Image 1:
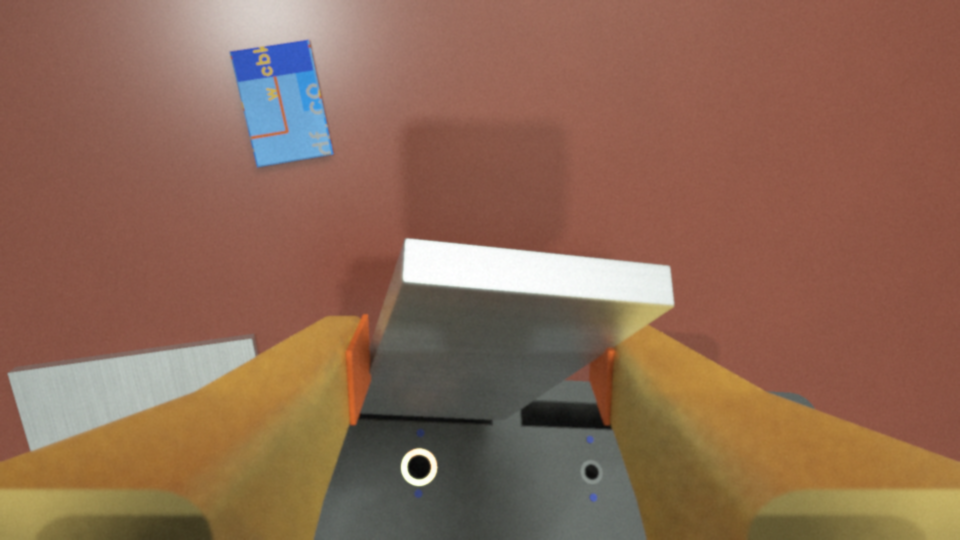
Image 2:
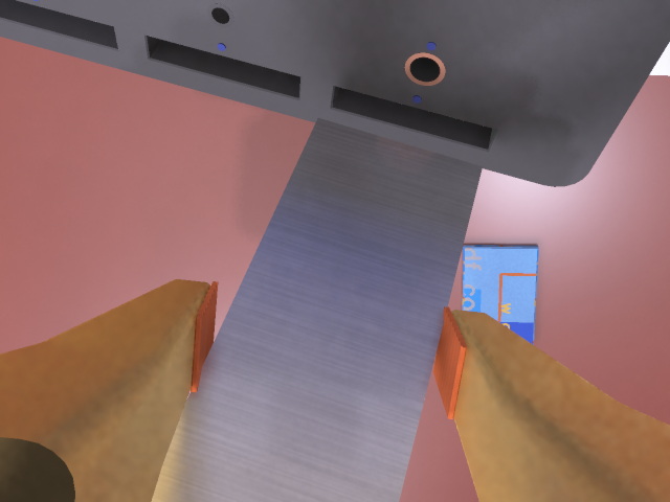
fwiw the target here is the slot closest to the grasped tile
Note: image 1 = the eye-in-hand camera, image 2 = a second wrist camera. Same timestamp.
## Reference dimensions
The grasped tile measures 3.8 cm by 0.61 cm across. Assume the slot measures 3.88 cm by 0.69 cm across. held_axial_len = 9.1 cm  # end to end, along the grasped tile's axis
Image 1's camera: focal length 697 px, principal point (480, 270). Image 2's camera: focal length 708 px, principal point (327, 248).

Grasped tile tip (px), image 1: (431, 404)
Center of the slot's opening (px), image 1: (421, 408)
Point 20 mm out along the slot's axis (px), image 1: (431, 391)
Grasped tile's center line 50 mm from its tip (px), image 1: (476, 352)
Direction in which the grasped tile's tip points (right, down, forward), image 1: [-0.23, 0.37, 0.90]
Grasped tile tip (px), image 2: (397, 150)
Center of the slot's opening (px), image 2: (411, 119)
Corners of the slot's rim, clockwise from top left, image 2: (334, 87), (496, 130), (487, 150), (331, 108)
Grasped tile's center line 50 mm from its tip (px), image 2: (331, 336)
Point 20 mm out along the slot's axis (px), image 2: (392, 180)
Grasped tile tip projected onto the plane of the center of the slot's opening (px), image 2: (408, 113)
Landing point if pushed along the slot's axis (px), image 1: (424, 414)
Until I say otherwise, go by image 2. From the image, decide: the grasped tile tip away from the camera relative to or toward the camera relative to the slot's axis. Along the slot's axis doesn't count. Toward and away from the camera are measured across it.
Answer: Toward
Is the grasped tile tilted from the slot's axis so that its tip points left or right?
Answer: Right
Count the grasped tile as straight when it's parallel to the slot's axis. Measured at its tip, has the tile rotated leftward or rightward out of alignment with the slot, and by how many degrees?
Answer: Rightward, 2°
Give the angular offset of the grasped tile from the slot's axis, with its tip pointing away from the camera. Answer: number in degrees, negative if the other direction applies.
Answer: 1
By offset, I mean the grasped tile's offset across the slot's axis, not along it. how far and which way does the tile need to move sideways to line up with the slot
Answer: 1.1 mm right
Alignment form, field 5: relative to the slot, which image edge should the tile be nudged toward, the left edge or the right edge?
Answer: Right edge
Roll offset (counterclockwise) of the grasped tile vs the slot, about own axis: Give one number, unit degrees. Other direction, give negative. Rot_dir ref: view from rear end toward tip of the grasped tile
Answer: 0
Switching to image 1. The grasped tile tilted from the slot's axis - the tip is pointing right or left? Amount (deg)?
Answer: Left, 2°
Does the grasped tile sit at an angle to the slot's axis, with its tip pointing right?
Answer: No
